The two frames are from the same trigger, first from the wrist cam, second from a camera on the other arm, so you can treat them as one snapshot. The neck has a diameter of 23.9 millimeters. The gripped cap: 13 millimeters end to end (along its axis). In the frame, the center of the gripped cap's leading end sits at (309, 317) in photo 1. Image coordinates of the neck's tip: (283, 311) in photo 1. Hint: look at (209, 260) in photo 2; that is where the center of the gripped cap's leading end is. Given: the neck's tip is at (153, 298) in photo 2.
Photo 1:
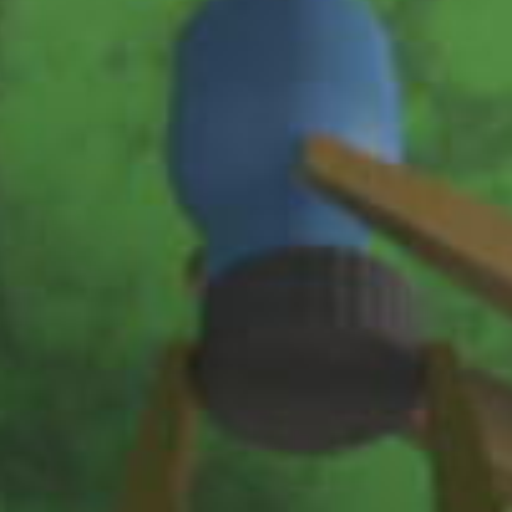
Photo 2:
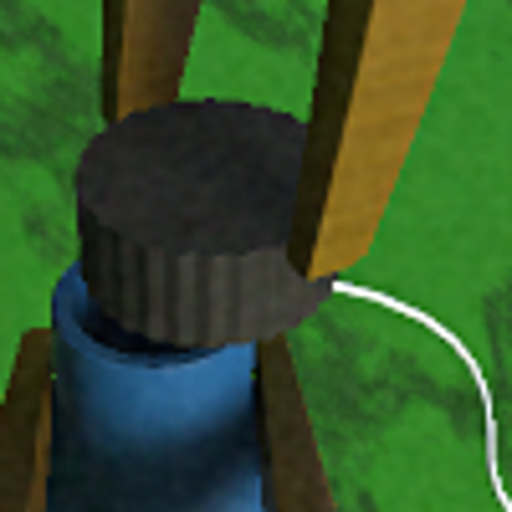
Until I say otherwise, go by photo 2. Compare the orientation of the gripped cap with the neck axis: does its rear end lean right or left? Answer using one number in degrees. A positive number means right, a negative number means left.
-1
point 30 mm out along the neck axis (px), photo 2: (153, 82)
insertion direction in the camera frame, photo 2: [0.00, 0.89, 0.45]
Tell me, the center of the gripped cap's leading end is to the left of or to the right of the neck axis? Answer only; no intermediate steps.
right
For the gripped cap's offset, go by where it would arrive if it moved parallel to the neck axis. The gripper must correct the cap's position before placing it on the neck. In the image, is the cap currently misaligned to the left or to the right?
To the right
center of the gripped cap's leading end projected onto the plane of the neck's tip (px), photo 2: (208, 296)
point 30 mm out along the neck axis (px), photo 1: (285, 493)
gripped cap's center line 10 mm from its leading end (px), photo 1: (309, 376)
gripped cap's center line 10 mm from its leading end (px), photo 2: (210, 190)
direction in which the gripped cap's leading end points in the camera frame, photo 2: [0.01, 0.90, 0.44]
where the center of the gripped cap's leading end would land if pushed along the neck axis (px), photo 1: (308, 286)
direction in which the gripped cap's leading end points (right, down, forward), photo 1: [0.01, -0.57, 0.82]
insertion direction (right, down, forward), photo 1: [-0.01, -0.57, 0.82]
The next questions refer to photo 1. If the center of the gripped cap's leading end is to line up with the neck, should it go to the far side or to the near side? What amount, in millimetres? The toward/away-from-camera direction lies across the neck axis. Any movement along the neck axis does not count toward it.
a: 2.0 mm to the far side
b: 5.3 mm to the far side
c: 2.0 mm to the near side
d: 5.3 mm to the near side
b
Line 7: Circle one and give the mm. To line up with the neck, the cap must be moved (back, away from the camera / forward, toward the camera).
Back, away from the camera, 5.3 mm
